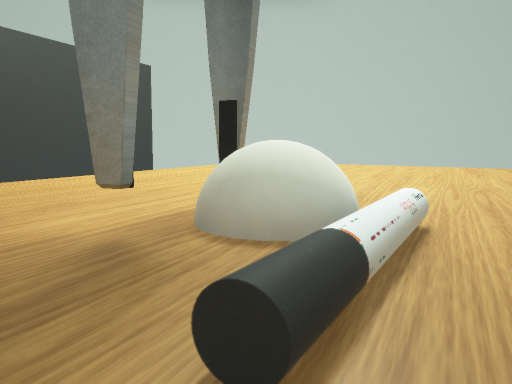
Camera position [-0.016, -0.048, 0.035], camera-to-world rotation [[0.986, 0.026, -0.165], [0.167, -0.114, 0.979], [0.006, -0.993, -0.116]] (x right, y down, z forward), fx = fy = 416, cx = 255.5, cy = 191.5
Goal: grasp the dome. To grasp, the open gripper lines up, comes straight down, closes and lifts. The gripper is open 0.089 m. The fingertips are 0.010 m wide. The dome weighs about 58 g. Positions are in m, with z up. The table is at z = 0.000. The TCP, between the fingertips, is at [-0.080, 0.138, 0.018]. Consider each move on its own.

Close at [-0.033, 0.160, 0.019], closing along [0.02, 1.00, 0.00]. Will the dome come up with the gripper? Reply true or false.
false

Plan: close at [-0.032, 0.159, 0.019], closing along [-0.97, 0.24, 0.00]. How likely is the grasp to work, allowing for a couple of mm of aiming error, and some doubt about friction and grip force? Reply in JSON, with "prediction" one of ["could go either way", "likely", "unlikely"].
{"prediction": "unlikely"}
